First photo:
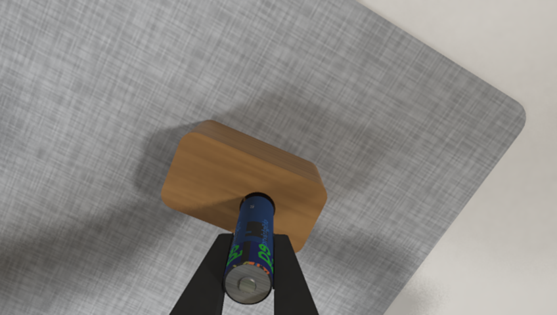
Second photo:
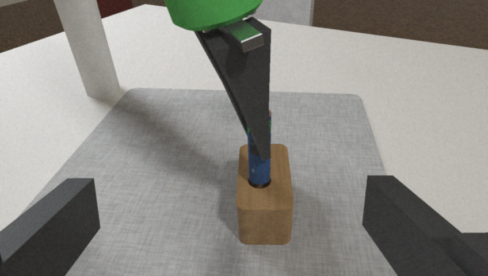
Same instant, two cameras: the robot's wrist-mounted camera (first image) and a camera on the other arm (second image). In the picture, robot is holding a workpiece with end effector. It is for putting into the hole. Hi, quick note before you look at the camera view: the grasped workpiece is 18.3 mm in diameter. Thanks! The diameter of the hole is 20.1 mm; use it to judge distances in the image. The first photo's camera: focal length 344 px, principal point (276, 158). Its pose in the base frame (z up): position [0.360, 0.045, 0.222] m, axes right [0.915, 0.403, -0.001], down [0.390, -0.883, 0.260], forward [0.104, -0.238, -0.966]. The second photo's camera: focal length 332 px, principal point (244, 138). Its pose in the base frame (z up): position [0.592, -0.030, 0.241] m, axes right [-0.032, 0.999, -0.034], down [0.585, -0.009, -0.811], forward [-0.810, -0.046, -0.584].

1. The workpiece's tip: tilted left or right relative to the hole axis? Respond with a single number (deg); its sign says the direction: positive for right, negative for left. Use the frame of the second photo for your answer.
0
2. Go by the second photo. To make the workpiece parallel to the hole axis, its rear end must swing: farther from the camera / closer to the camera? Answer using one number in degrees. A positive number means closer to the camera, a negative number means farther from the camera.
0
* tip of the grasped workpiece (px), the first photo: (257, 211)
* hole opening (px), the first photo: (257, 208)
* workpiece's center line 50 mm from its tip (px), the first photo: (250, 261)
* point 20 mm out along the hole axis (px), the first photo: (255, 224)
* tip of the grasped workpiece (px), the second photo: (259, 177)
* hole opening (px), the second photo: (259, 180)
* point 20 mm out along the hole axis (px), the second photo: (259, 162)
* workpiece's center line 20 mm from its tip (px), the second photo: (259, 159)
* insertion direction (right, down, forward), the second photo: [0.03, 0.81, 0.58]
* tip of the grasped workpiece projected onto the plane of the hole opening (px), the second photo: (259, 180)
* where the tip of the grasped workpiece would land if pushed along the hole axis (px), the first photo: (257, 208)
